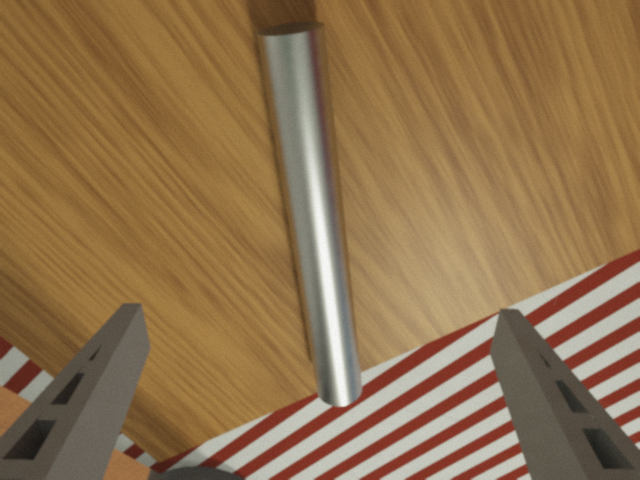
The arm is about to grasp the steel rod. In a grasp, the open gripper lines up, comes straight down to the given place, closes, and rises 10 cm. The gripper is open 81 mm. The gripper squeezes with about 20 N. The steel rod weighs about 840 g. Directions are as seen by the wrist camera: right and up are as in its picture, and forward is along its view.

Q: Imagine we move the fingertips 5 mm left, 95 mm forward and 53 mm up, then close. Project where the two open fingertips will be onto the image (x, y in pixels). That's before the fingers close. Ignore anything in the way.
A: (210, 160) and (407, 162)

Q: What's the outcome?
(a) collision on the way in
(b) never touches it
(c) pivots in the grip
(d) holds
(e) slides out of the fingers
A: b

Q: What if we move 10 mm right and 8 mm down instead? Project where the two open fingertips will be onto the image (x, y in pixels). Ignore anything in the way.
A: (188, 361) and (536, 367)
